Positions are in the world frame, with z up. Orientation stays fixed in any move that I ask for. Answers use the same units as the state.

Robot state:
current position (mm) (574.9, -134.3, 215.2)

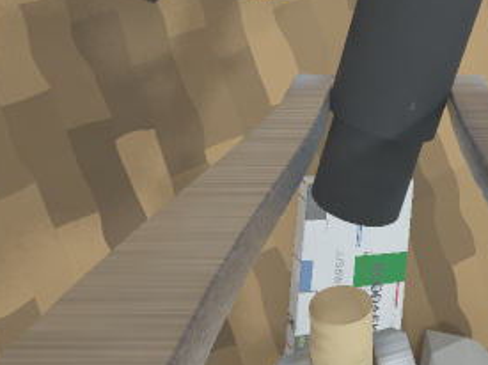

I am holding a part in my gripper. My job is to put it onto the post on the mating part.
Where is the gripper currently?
(574.9, -134.3, 215.2)
